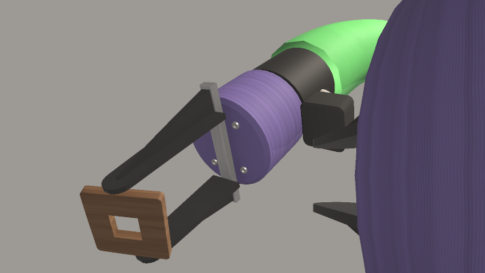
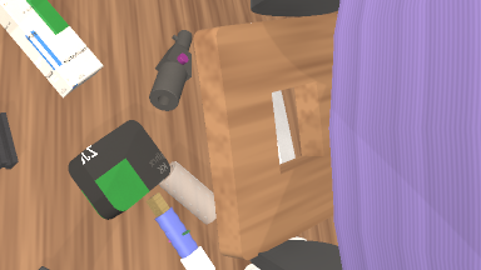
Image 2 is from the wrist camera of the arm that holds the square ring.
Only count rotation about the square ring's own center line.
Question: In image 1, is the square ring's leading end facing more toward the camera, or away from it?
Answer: Toward
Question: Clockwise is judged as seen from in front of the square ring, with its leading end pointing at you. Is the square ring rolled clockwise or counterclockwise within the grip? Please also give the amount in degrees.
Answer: 10.7° clockwise
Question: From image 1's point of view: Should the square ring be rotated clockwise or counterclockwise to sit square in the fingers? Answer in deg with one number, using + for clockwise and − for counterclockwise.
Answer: -10.7
